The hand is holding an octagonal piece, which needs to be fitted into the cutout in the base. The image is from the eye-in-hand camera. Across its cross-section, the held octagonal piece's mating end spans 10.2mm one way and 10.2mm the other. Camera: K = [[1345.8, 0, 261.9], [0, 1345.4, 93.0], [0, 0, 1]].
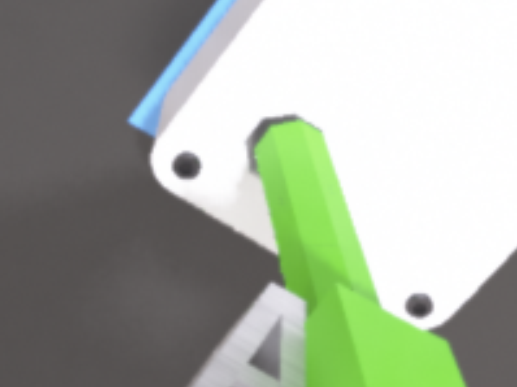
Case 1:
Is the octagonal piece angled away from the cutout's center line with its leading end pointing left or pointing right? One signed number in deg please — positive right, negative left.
-8
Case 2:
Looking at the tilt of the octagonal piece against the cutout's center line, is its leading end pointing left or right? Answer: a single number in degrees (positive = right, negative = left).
-8
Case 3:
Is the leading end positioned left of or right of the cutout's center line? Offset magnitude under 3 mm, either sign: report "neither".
neither
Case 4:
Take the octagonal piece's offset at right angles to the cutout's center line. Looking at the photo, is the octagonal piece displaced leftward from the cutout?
No
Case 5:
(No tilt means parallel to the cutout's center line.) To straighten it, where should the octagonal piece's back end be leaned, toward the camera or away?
It should be leaned away from the camera.
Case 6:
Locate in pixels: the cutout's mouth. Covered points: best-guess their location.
(285, 151)
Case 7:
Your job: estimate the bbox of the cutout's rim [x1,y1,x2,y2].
[244, 115, 325, 185]
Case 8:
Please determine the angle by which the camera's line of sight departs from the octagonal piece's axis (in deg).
29
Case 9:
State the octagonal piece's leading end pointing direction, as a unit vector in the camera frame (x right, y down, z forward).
[-0.11, -0.43, 0.90]
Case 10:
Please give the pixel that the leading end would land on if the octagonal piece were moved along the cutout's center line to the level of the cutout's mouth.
(292, 147)
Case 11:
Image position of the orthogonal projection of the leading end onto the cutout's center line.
(284, 158)
